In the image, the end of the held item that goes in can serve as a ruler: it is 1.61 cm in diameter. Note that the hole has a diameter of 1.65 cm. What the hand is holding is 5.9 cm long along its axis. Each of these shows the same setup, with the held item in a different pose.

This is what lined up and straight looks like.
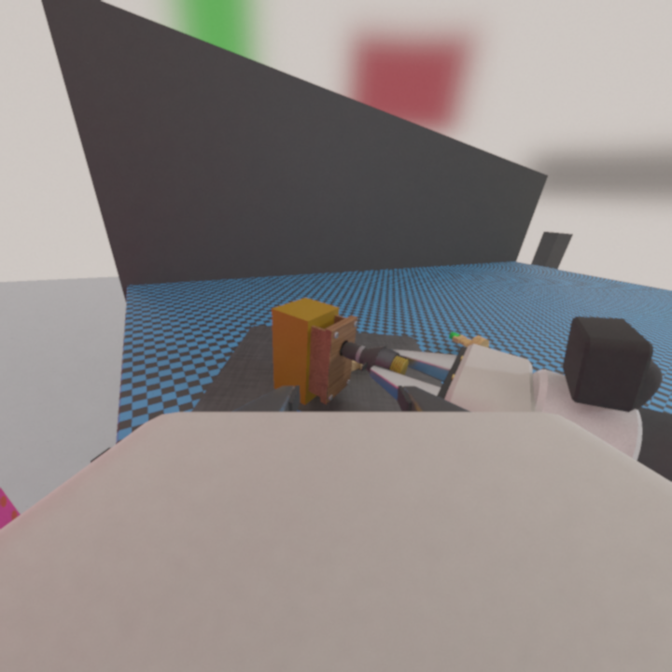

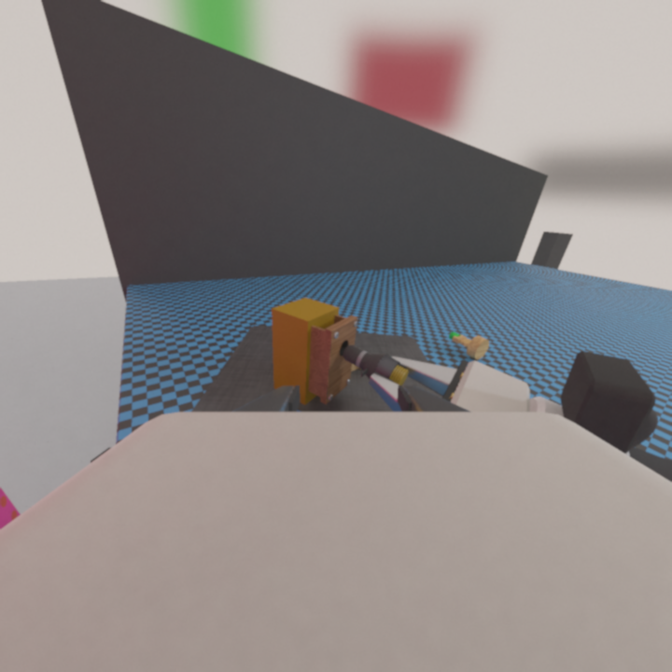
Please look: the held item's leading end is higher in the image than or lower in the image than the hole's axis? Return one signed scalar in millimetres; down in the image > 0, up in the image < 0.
2

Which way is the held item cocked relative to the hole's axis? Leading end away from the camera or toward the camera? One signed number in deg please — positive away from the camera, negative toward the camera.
-2

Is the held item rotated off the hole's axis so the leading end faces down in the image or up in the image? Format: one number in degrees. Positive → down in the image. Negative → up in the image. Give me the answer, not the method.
-6
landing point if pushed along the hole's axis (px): (343, 350)
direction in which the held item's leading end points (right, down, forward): [-0.81, -0.41, 0.43]

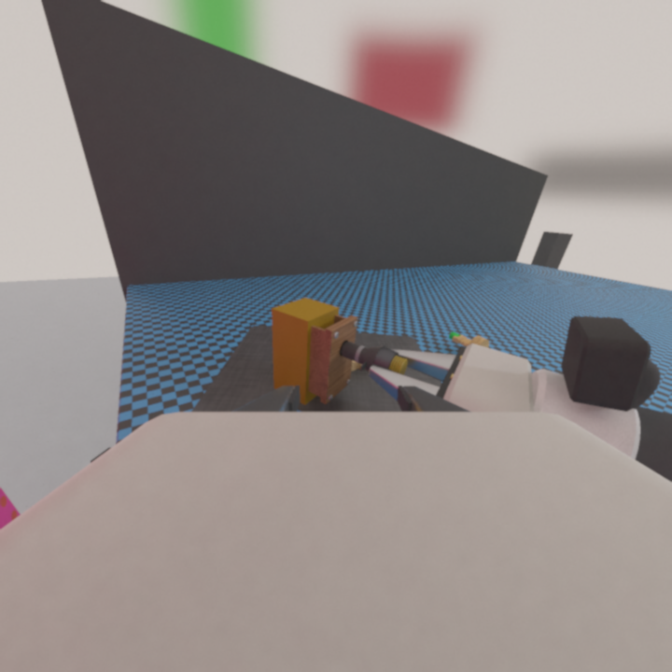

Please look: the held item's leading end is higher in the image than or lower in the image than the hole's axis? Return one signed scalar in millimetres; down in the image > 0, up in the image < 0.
0

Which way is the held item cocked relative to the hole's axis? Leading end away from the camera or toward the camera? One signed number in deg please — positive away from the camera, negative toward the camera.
0

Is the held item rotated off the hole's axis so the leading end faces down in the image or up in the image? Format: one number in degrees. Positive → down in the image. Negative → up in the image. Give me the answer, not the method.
0
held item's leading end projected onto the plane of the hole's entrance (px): (344, 348)
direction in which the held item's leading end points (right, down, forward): [-0.84, -0.30, 0.46]

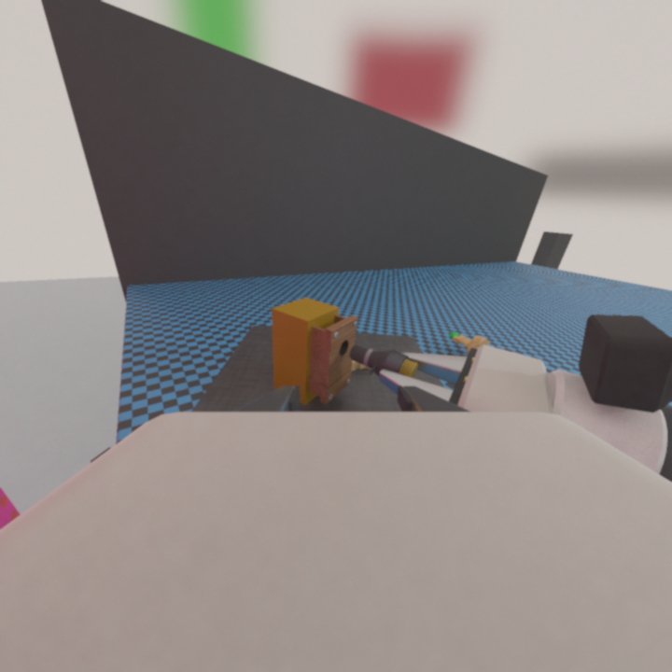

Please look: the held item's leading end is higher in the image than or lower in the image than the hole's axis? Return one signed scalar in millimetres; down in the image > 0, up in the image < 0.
0

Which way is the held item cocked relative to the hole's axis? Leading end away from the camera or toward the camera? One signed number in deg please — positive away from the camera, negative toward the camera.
0

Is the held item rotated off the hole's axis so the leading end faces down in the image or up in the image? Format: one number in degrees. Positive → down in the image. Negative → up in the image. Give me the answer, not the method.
0
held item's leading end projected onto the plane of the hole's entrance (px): (344, 348)
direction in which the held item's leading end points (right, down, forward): [-0.84, -0.30, 0.46]

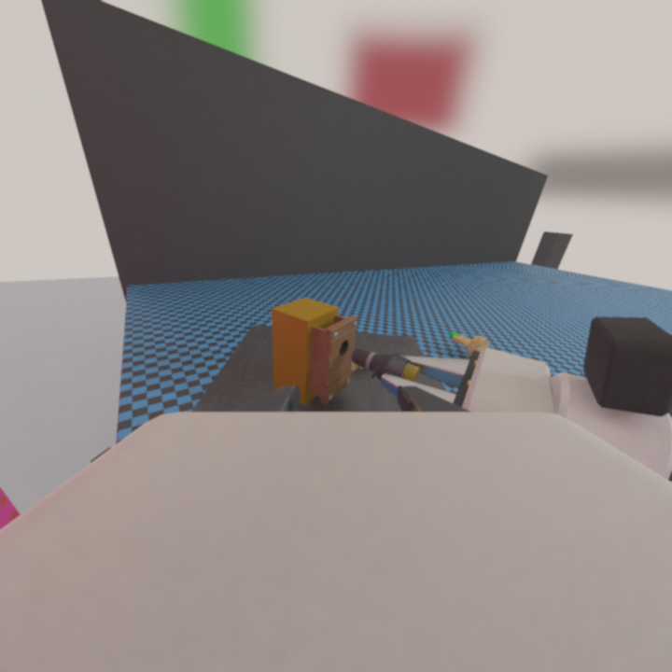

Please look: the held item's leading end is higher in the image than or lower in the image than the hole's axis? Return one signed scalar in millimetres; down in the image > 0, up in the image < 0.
2

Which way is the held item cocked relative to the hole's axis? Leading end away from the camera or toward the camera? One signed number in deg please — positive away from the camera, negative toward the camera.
1

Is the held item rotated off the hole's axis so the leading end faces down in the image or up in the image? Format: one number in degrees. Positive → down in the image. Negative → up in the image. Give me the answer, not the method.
-1
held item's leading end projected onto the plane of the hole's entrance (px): (343, 350)
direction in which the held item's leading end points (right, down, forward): [-0.82, -0.31, 0.48]

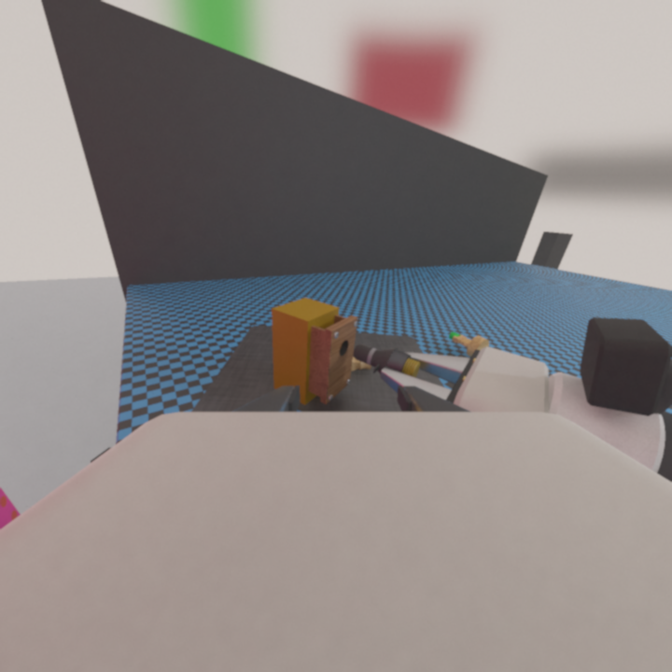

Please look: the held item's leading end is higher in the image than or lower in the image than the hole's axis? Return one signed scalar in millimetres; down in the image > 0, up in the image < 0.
-2

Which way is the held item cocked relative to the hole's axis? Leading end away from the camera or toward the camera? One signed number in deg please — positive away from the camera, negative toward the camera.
0

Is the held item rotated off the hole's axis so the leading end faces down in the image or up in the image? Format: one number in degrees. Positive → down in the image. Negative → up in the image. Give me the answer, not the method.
0
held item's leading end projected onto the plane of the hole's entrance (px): (347, 347)
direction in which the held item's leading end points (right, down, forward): [-0.84, -0.30, 0.46]

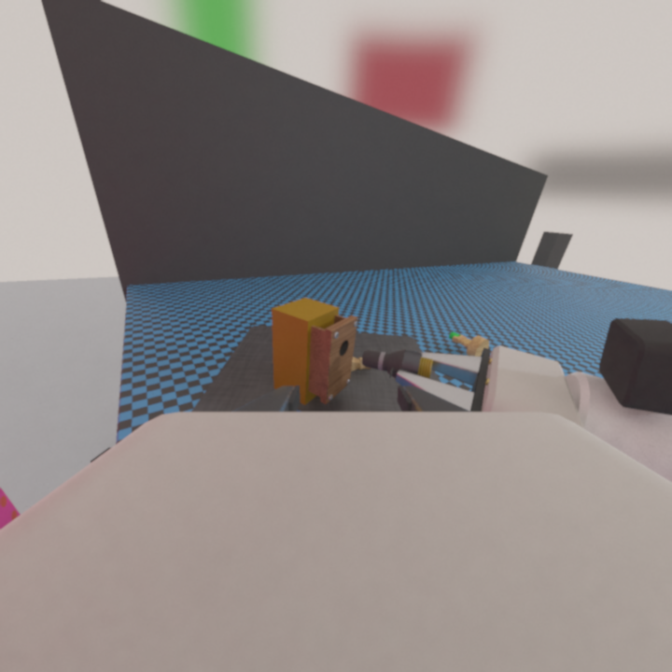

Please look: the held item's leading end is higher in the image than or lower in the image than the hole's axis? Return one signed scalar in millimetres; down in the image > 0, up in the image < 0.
2

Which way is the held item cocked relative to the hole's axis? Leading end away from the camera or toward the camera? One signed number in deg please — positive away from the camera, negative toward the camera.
-6

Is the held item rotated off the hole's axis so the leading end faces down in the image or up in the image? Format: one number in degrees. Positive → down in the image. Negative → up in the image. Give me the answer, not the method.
9
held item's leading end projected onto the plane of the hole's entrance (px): (343, 349)
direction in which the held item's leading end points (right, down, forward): [-0.92, -0.16, 0.36]

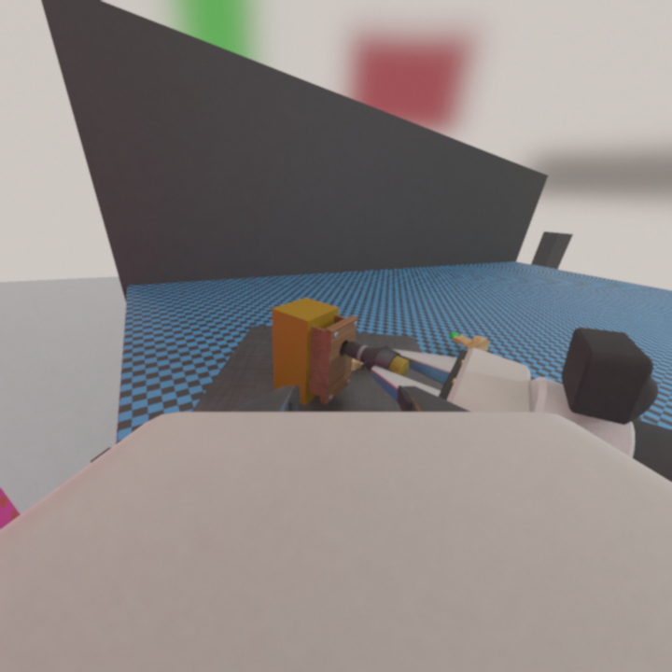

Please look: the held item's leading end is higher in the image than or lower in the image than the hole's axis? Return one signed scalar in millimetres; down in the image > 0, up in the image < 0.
-2

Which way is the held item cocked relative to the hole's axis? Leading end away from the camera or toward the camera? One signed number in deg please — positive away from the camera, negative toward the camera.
5

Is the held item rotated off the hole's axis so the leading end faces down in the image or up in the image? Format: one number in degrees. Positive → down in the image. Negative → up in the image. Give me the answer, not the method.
-3
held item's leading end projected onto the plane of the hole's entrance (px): (346, 346)
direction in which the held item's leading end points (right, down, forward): [-0.78, -0.32, 0.53]
